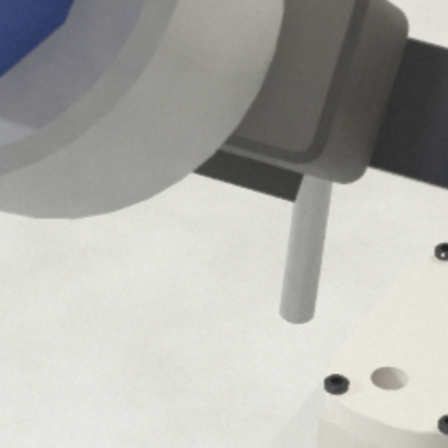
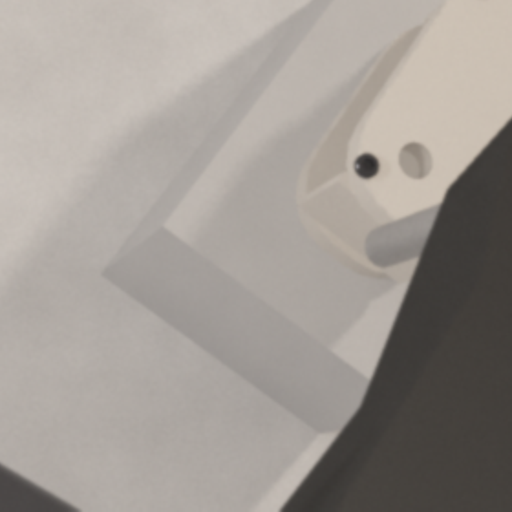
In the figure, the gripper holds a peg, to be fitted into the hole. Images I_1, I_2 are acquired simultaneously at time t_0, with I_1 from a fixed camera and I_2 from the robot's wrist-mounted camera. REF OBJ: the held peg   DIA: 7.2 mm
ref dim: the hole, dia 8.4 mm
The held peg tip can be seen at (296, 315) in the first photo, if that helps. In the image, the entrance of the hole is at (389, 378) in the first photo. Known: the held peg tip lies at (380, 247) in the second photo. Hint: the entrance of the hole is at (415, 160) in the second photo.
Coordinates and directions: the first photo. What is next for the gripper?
Tilt the peg's back end 3° to the left, pivoting on its tip. Shift the peg 20.5 mm to the right and 32.2 mm further from the camera. Then push it straight in.
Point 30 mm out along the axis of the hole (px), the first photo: (400, 266)
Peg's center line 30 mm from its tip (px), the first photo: (312, 194)
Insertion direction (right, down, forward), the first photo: [-0.09, 0.86, 0.50]
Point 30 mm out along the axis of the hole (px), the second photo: (479, 123)
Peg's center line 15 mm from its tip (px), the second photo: (420, 233)
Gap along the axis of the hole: 38.8 mm
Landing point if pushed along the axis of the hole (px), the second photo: (302, 284)
